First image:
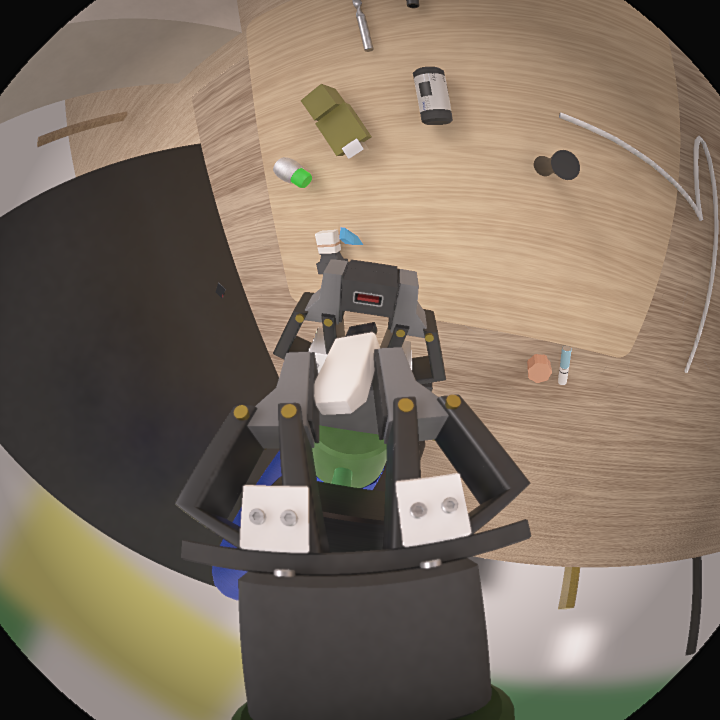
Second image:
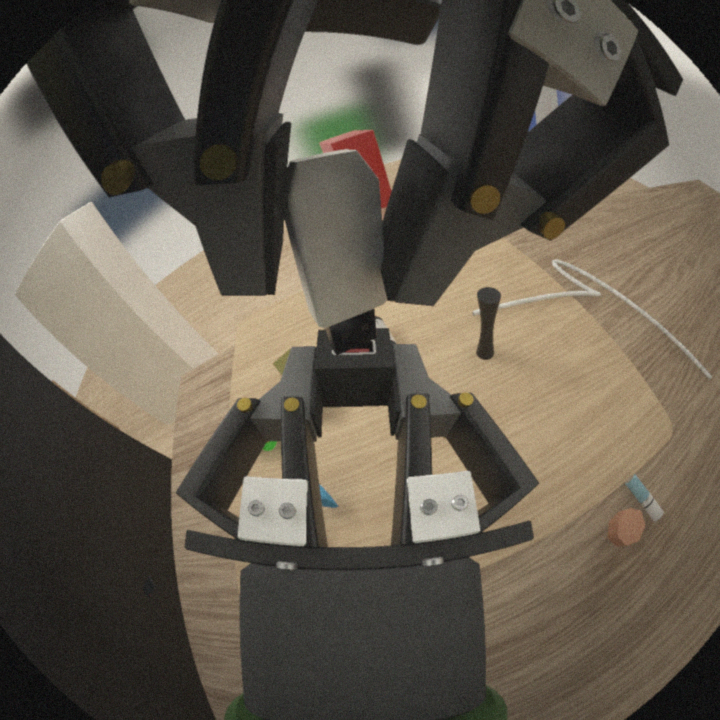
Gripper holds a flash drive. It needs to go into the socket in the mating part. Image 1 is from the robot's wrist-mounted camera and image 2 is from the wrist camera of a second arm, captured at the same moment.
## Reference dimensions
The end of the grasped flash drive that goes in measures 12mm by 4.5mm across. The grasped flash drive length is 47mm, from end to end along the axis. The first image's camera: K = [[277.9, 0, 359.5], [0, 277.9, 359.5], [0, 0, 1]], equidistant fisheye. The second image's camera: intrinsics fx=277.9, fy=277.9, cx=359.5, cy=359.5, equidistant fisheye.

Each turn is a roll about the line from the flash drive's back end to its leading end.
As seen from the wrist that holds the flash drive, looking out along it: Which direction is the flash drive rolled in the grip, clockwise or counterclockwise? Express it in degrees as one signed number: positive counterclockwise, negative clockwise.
19
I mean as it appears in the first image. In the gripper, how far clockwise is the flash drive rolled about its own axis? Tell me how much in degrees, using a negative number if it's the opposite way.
-19
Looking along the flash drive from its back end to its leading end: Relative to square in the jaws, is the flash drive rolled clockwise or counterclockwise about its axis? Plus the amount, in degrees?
counterclockwise, 19°
